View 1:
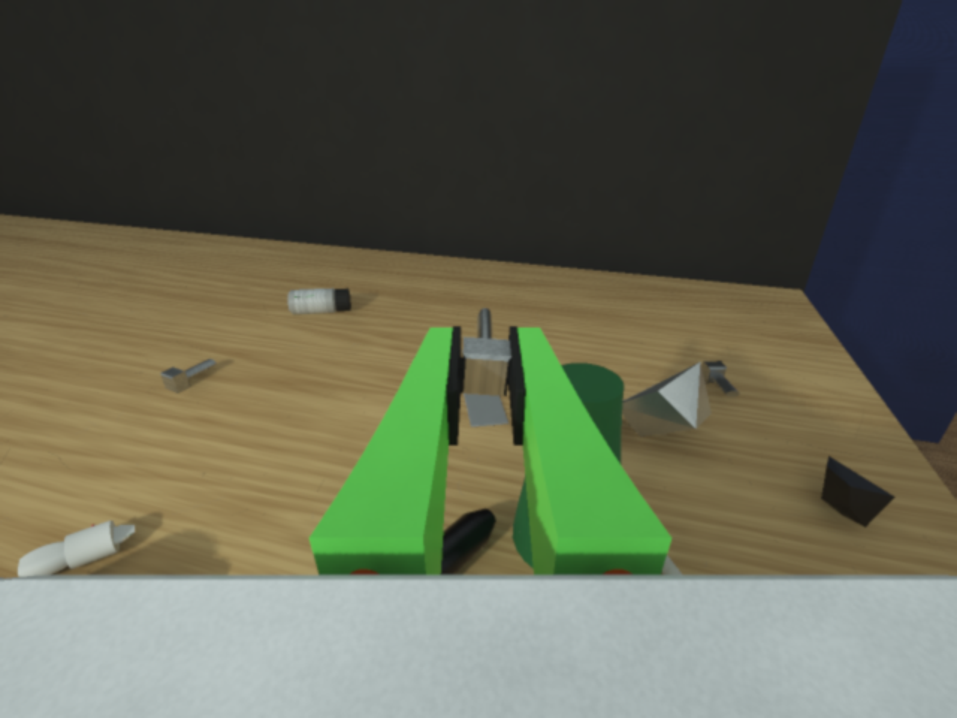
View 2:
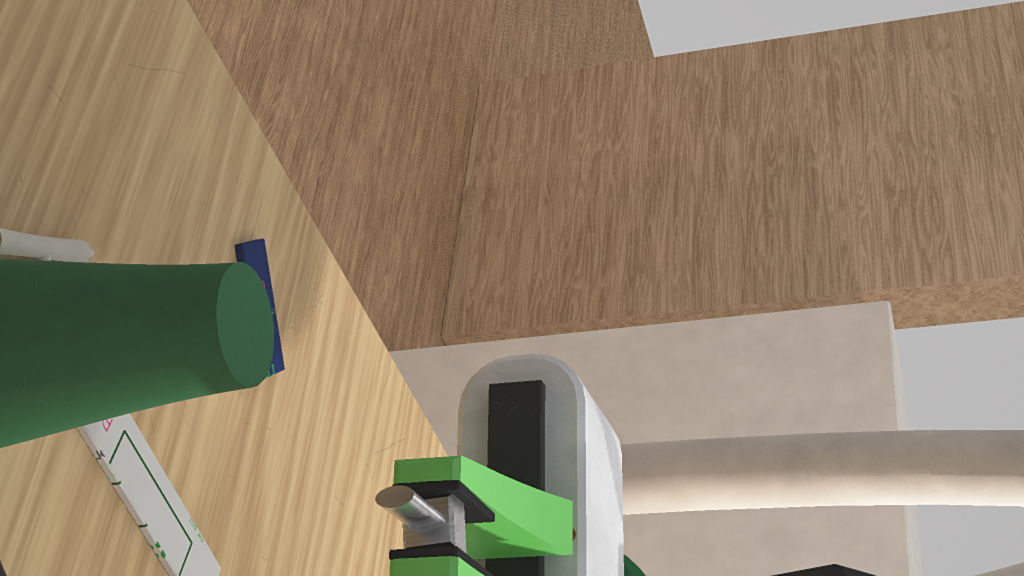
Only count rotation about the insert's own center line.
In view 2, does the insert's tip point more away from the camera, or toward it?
toward

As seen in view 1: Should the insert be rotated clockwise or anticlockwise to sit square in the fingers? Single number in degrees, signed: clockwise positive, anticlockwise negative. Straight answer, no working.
-5
